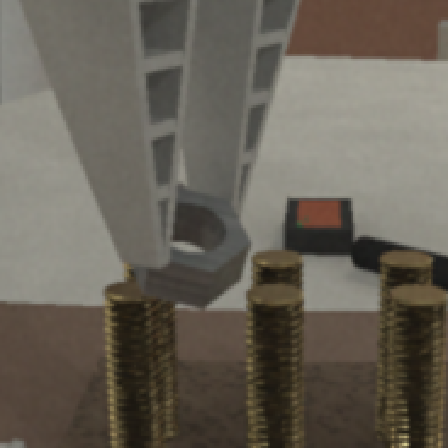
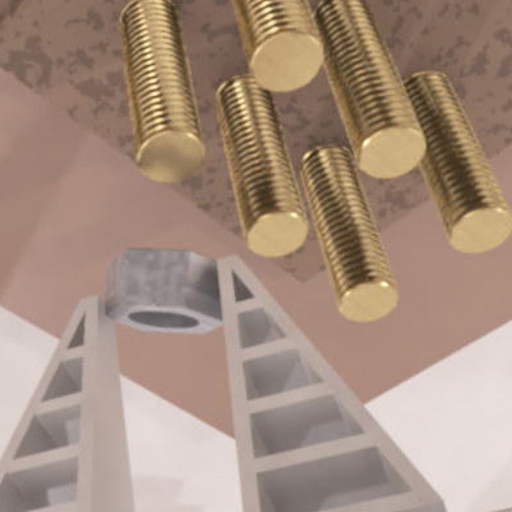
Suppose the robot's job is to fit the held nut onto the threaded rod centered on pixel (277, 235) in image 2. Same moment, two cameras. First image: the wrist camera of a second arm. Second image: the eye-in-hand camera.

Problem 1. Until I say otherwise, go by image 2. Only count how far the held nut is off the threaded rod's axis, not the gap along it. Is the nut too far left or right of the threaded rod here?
left
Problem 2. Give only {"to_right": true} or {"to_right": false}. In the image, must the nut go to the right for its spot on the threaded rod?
{"to_right": true}
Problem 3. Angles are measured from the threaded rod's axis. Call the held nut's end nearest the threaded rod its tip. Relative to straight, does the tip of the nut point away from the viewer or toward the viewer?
toward
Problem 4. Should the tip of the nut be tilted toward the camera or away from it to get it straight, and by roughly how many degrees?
Away from the camera, 27°
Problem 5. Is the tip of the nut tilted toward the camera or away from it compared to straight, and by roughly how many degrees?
Toward the camera, 27°
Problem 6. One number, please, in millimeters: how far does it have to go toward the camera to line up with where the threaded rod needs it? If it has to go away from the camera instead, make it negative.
-6 mm
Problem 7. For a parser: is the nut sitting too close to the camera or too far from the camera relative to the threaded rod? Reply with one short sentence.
It is too close to the camera.
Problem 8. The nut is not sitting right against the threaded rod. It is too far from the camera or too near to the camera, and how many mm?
Too near to the camera, by 6 mm.
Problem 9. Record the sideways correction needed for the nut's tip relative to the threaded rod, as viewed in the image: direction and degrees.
Left, 15°
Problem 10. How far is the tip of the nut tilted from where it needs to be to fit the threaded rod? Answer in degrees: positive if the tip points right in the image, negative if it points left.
+15°
